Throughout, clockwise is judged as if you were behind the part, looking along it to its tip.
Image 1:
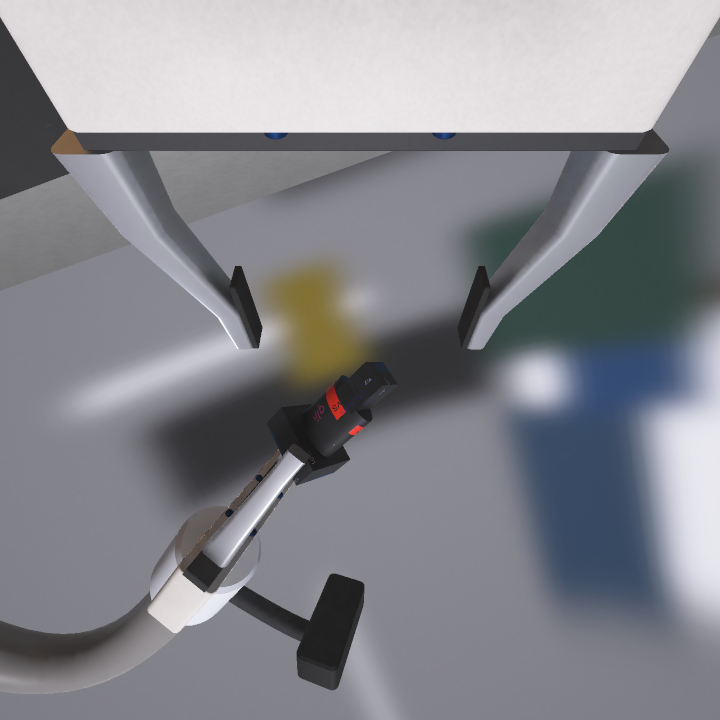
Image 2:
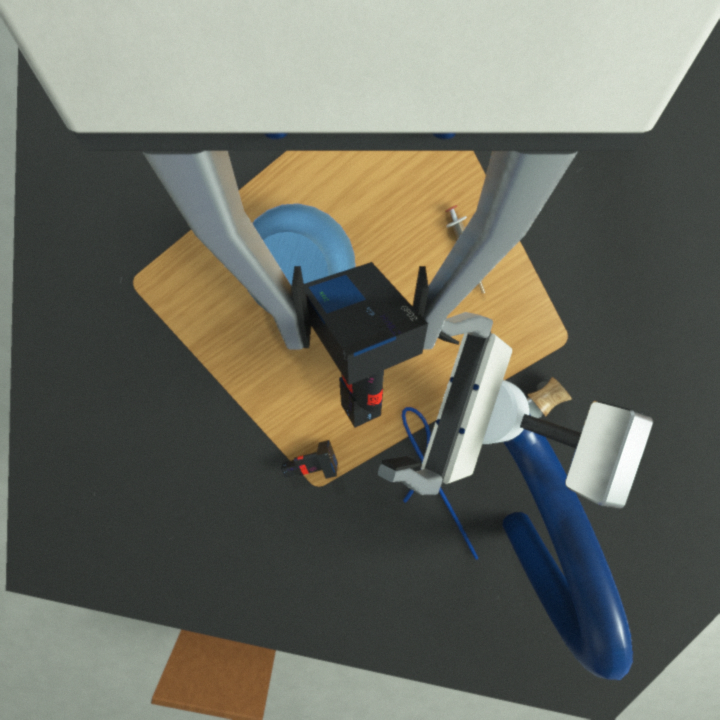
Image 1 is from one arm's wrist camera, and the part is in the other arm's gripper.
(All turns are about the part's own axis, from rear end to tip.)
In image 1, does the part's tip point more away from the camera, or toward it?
toward

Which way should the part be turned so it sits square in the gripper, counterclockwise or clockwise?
clockwise

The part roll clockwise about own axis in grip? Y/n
no
